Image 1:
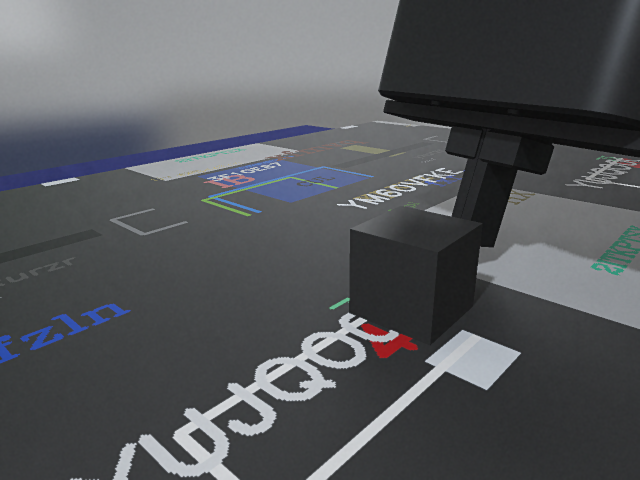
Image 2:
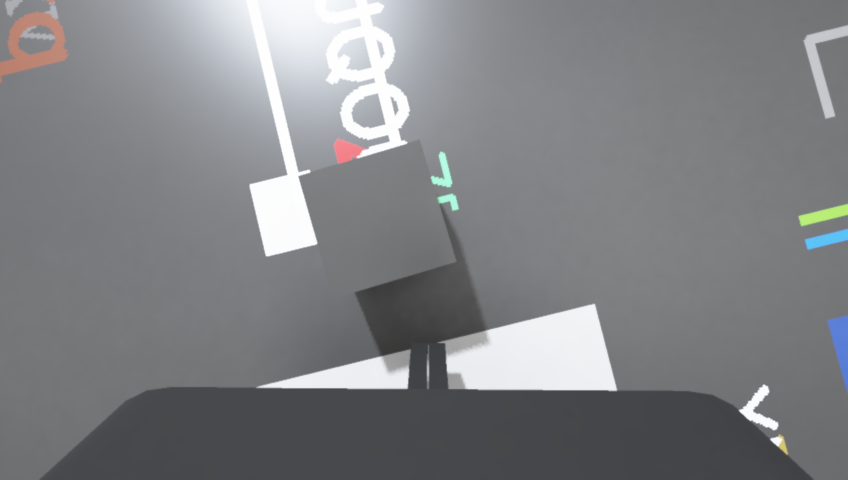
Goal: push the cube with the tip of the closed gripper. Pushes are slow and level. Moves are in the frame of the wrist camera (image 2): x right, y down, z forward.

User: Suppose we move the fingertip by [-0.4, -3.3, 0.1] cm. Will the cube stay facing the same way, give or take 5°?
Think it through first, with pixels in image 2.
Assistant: The push goes from [428, 374] to [414, 252].
In image 2, it goes mostly up.
The center of mass is at [382, 223].
The push's line passes right of the center of mass.
Pushing up, right of the center of mass, turns it counterclockwise.
Answer: No

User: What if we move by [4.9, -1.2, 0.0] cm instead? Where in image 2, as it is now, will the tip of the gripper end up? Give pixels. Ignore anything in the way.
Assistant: [606, 331]

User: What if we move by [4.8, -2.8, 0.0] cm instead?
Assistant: [604, 272]

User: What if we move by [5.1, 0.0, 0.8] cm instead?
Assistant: [603, 366]

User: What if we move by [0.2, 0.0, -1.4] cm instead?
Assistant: [438, 390]
